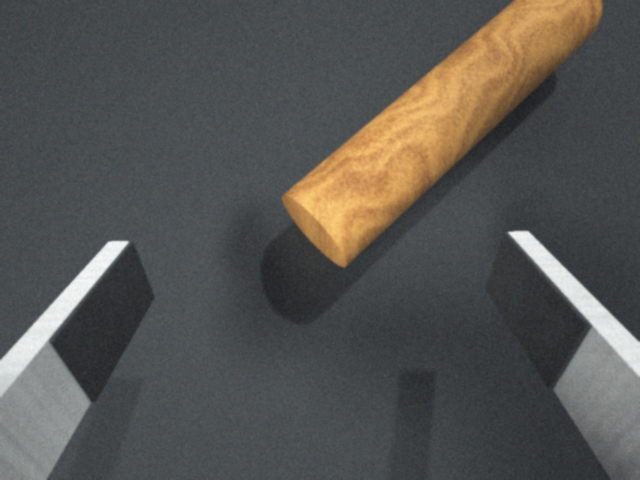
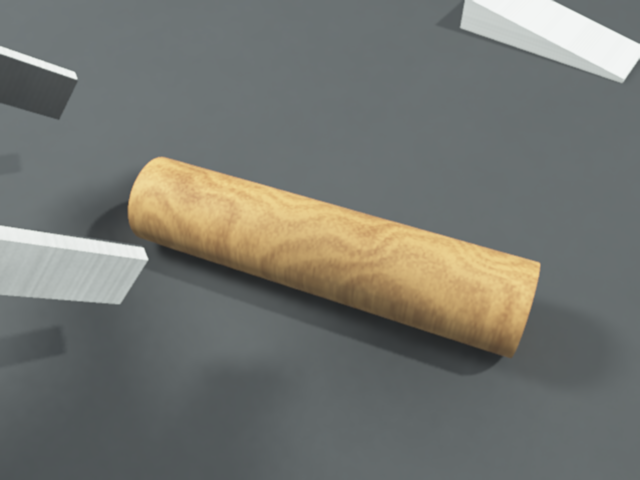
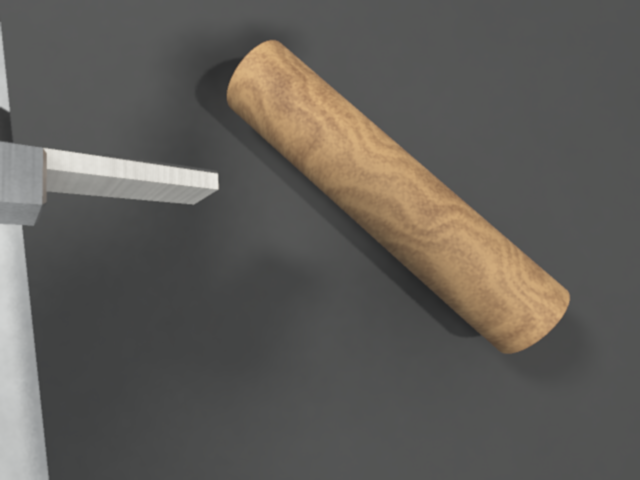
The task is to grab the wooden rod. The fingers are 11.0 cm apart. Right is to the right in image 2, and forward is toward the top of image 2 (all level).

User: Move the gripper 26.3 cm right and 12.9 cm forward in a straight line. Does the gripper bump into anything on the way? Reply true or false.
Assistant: true
